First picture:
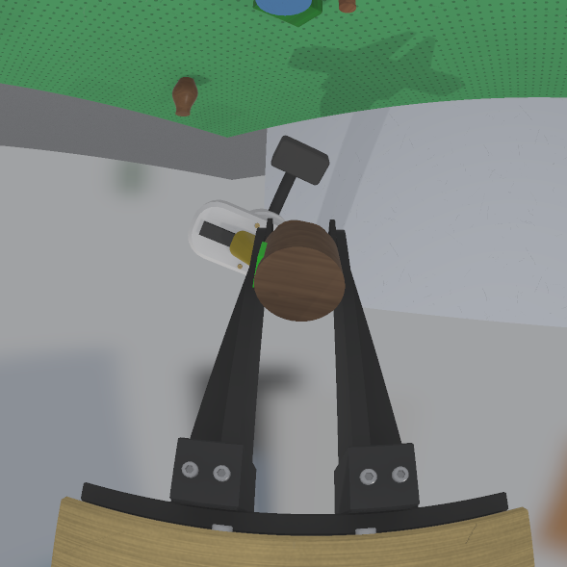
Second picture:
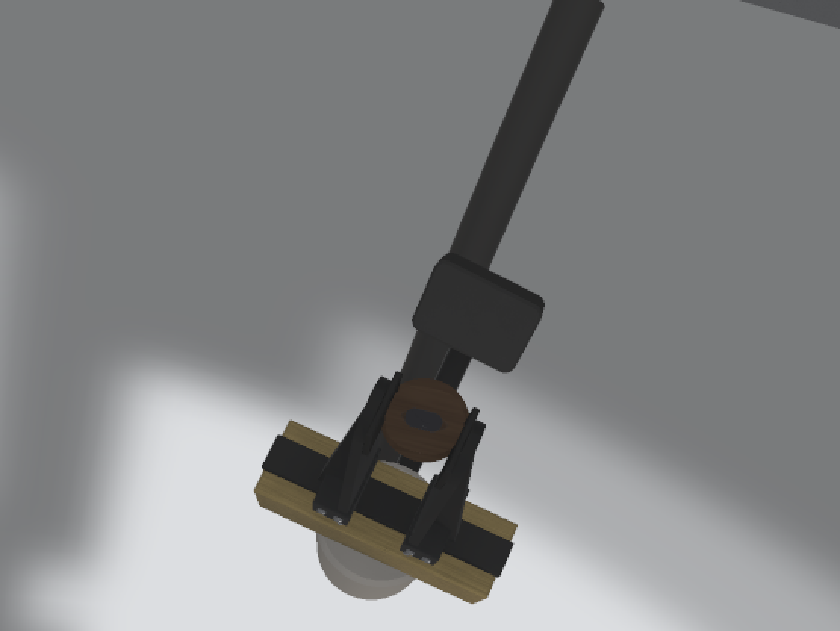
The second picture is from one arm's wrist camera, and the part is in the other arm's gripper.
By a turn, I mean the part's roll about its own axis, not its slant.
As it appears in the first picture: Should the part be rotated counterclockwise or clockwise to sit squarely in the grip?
counterclockwise
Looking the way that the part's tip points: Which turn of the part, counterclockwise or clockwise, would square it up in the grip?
counterclockwise
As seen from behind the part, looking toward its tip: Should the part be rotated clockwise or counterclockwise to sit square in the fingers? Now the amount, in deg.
counterclockwise, 11 degrees
